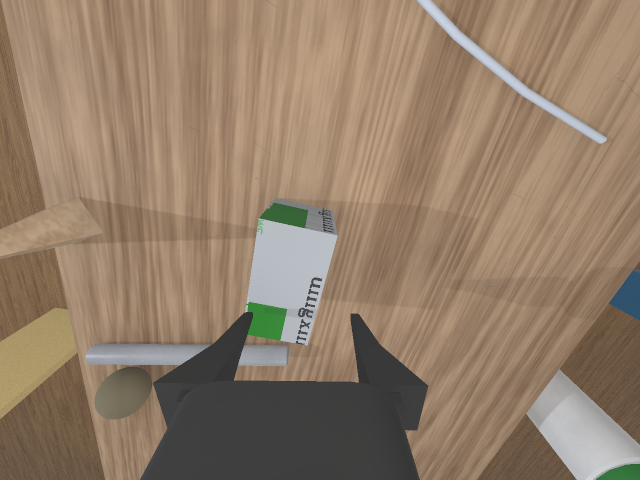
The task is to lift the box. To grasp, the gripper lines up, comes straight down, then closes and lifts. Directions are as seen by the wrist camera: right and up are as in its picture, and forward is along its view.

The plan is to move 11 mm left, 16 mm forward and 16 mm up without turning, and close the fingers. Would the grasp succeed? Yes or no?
Yes
